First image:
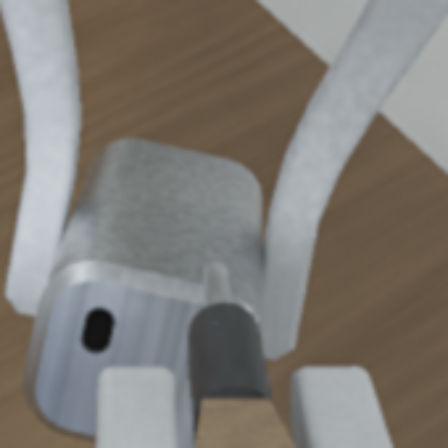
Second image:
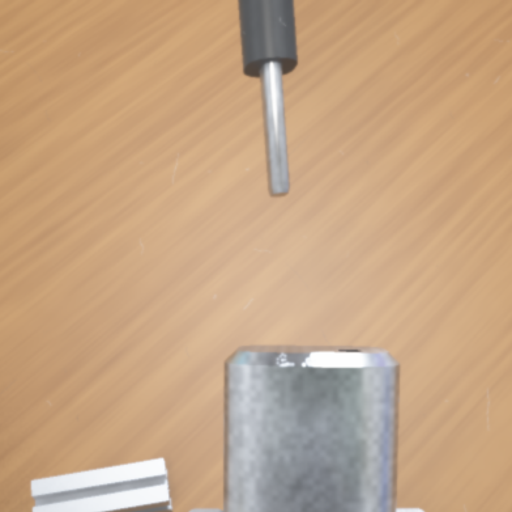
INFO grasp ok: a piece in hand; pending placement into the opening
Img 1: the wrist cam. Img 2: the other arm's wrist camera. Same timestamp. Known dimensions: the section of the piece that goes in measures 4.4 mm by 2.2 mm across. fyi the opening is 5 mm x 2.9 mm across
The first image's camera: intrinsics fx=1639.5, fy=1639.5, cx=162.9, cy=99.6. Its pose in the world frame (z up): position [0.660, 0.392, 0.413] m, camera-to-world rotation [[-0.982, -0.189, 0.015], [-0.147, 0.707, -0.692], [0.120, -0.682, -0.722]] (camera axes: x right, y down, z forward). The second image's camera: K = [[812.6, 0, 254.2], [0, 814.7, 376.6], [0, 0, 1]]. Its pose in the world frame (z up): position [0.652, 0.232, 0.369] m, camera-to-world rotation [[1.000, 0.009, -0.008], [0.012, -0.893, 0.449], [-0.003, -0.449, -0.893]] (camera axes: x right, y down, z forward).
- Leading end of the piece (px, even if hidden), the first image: [215, 280]
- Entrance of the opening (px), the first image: [97, 330]
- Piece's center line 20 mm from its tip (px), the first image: [226, 370]
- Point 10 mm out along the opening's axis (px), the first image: [88, 366]
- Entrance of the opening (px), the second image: [350, 350]
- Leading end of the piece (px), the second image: [279, 194]
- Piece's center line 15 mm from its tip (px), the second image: [270, 67]
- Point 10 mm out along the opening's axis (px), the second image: [351, 279]
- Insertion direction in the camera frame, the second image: [-0.01, 1.00, 0.10]
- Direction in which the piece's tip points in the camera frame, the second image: [0.07, 0.99, 0.08]
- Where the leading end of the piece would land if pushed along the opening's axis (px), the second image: [277, 357]
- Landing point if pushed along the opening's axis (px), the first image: [220, 217]
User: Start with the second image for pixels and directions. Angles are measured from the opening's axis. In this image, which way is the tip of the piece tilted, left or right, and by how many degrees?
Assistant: Right, 5 degrees
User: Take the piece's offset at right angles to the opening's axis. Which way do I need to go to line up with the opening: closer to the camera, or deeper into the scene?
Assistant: Deeper into the scene.
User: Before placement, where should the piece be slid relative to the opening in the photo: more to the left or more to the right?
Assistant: It should be slid more to the right.
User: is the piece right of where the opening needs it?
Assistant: no
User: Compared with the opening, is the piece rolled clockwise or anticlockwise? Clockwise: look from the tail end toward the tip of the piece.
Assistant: Anticlockwise
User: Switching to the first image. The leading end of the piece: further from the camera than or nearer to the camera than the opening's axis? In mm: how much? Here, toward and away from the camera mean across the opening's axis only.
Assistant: 15 mm nearer
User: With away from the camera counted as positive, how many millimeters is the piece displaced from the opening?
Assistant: -15 mm
